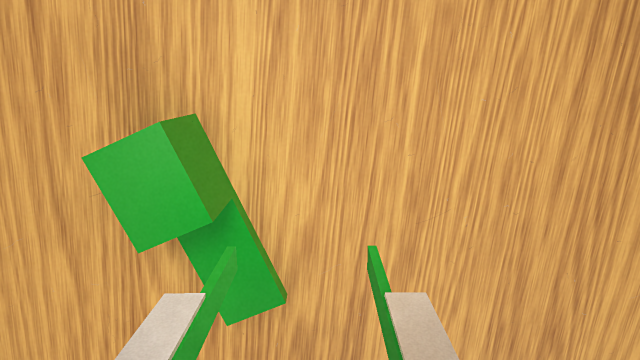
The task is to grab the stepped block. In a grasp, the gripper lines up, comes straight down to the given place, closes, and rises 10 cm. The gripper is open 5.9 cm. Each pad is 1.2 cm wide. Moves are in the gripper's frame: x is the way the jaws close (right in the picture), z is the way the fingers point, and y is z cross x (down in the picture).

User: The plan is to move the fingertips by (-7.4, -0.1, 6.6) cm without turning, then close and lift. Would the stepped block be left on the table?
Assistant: No

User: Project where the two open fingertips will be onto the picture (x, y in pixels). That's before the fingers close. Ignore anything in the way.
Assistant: (141, 210) and (236, 209)
